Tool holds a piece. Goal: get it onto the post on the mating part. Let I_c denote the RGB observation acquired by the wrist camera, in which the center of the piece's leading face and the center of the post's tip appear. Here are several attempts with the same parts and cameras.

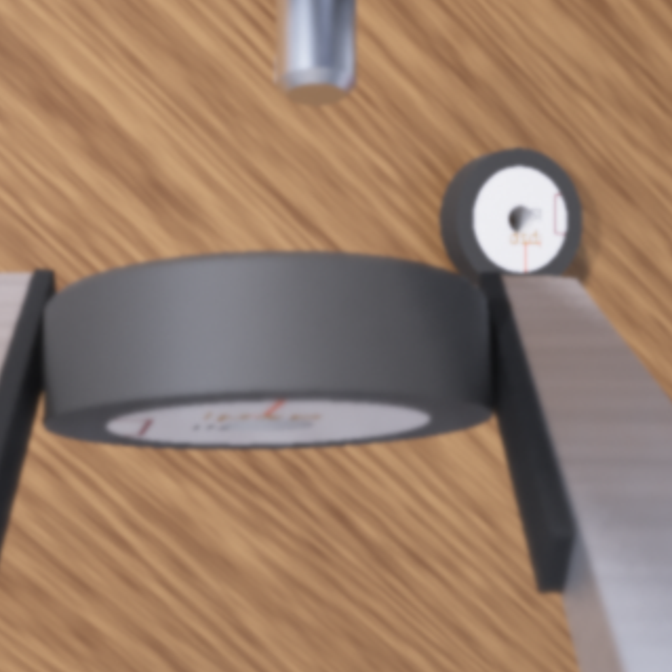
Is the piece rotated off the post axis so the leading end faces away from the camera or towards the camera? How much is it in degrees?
0°

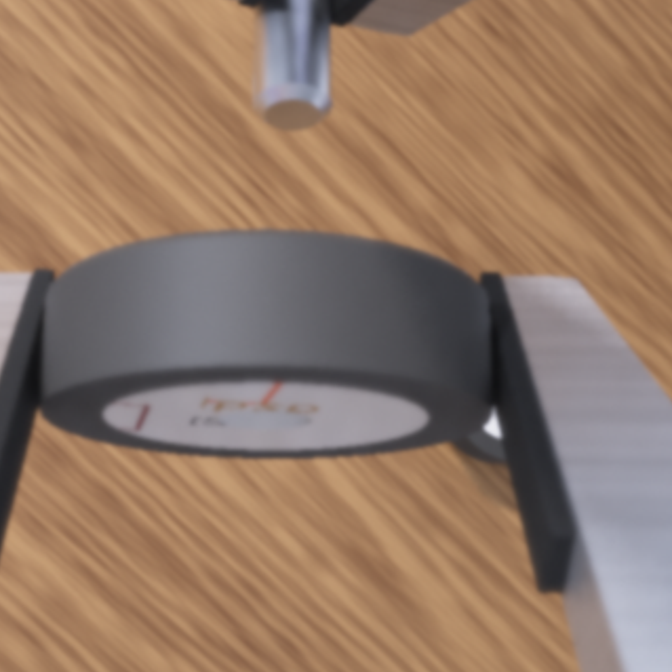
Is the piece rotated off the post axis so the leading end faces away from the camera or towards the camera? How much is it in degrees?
towards, 7°

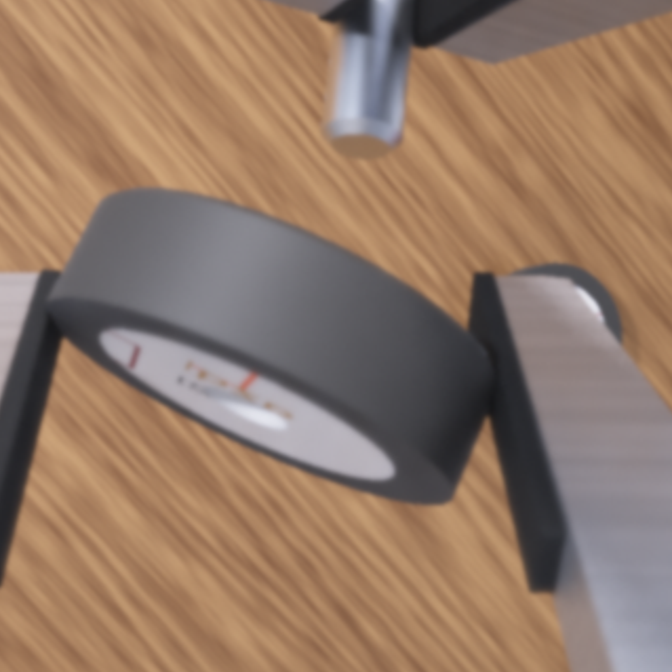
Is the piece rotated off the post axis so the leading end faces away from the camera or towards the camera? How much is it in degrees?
towards, 1°

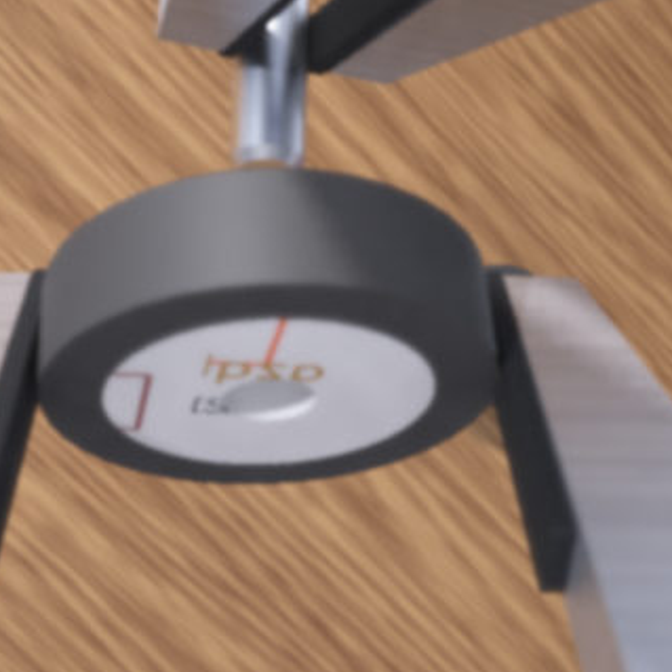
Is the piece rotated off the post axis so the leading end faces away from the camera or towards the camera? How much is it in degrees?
away, 11°

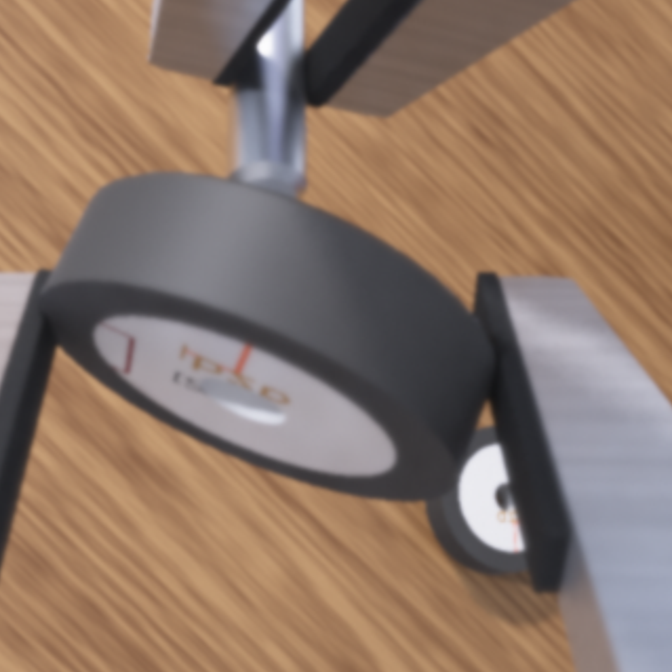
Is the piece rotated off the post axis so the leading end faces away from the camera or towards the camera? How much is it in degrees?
towards, 7°
